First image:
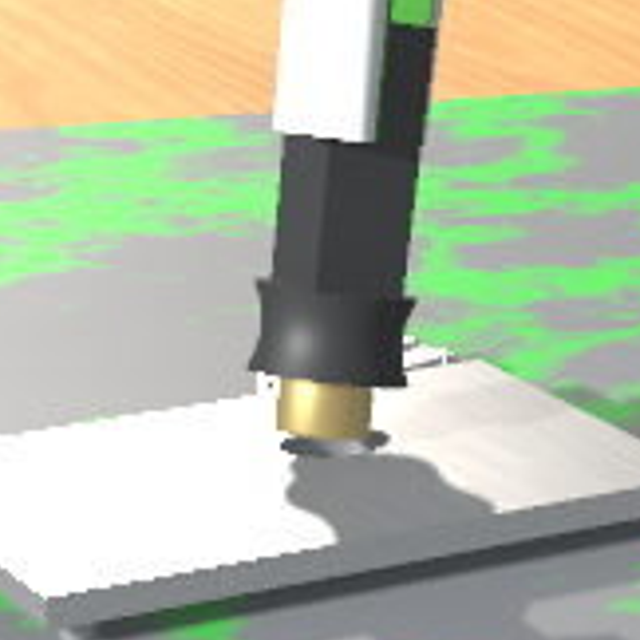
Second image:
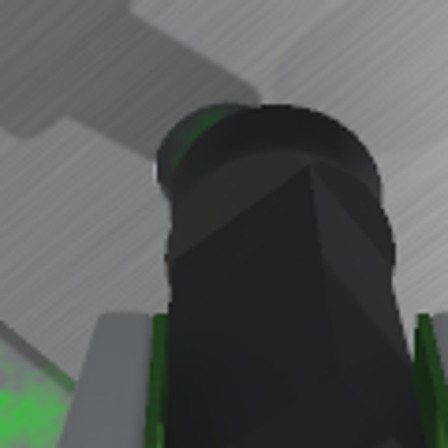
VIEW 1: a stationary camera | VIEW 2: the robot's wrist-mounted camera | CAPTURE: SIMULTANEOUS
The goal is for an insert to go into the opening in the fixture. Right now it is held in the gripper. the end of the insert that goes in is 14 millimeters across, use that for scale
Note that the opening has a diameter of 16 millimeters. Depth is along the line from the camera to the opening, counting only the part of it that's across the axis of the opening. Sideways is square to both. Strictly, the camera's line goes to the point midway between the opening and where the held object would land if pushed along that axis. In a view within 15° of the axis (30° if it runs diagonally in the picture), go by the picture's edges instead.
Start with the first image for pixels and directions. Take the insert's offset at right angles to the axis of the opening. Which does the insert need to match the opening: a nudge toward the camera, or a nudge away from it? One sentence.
It needs a nudge away from the camera.

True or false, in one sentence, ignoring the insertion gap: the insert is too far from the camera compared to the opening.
False, it is not too far from the camera.

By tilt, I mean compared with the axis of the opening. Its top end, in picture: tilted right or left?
right

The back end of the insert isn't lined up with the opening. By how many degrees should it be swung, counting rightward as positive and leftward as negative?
-11°

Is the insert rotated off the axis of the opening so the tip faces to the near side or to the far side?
near side

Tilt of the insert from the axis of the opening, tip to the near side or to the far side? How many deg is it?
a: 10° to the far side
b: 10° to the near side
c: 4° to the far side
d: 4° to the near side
b
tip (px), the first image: (321, 434)
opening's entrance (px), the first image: (335, 442)
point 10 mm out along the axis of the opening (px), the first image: (329, 380)
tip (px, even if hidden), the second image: (273, 174)
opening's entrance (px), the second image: (222, 164)
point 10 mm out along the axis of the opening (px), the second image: (241, 209)
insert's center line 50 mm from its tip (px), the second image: (290, 403)
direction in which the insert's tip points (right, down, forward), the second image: [0.00, -0.52, 0.85]
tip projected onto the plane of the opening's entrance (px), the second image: (268, 161)
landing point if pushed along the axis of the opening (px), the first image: (323, 452)

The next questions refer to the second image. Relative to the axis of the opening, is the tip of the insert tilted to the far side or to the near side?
far side

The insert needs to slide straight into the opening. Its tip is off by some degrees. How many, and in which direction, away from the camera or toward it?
12 degrees, away from the camera.

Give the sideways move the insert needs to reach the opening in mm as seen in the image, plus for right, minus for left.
-5 mm

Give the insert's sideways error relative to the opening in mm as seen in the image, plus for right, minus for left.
+5 mm
